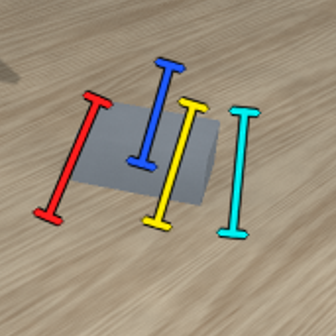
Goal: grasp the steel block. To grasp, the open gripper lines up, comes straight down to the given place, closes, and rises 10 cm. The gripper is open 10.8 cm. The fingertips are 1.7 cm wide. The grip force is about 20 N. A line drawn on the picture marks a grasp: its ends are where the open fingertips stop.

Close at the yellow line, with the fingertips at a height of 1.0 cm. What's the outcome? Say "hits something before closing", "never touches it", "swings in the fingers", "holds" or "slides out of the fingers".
holds
